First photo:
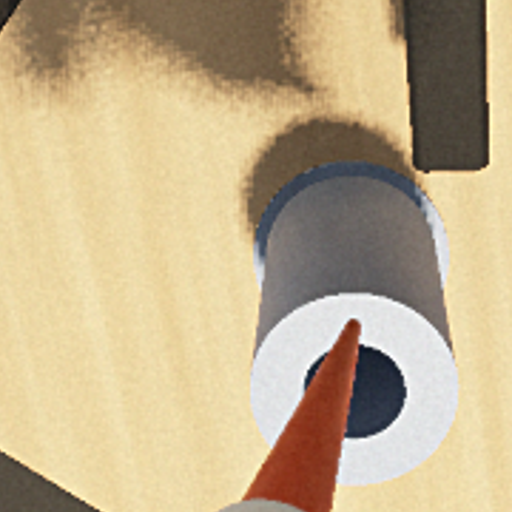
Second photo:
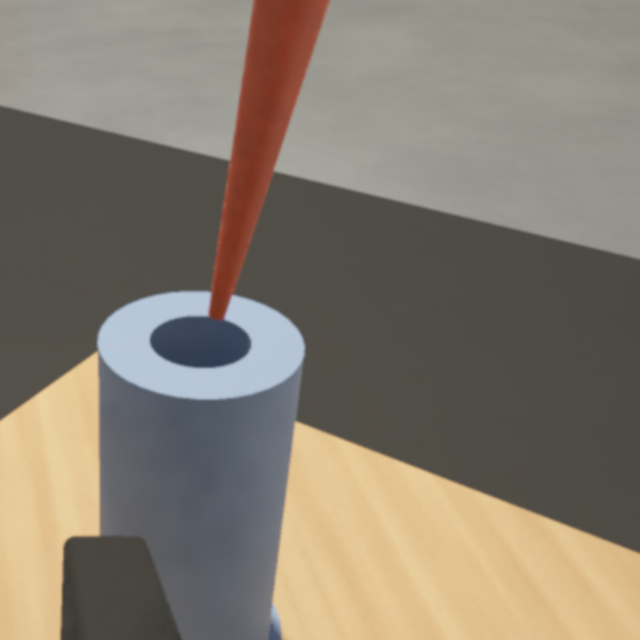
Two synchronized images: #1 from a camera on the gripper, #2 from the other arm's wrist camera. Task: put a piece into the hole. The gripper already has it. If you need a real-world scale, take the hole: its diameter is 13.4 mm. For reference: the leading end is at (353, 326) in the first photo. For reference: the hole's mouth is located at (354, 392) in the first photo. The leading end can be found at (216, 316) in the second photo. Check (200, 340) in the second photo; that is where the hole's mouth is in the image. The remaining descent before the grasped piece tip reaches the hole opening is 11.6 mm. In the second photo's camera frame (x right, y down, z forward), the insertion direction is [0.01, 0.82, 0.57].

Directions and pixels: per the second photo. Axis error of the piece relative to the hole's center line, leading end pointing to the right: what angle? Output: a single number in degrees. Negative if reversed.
-8.6
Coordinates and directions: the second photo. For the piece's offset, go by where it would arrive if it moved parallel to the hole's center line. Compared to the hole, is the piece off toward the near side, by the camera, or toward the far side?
Toward the near side, 13.6 mm.
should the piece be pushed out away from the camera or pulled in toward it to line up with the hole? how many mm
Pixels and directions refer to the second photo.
pushed out away from the camera, 13.6 mm
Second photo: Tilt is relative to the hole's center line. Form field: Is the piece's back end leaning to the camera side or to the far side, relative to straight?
The back end leans 4.3° to the far side.
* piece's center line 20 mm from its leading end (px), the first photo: (326, 402)
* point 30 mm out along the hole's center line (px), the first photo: (356, 499)
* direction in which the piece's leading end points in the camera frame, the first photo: [0.10, -0.48, 0.87]
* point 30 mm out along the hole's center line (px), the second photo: (213, 116)
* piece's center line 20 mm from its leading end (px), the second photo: (256, 145)
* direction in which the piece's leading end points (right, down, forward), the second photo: [-0.15, 0.84, 0.52]
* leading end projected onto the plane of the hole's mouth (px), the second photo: (210, 400)
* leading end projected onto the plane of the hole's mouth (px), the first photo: (353, 292)
